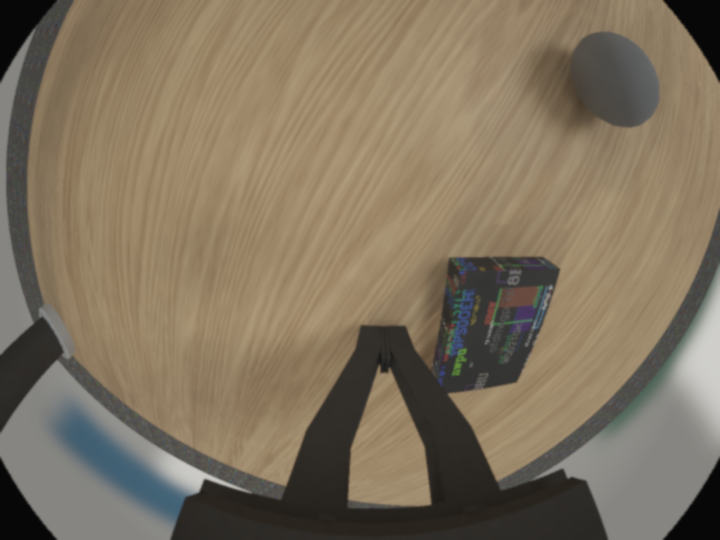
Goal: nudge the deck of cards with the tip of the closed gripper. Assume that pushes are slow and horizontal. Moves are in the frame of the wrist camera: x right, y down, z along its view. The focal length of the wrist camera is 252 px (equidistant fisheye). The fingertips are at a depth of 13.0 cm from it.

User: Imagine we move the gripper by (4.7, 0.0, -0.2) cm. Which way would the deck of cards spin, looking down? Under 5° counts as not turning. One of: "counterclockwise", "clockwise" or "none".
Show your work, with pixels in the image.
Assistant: The push goes from (382, 333) to (466, 330).
In the image, it goes mostly right.
The center of mass is at (491, 331). Projected to the push's height, it's at (489, 327).
The push's line passes through the center of mass.
Pushing right, through the center of mass, slides it with almost no turn.
Answer: none
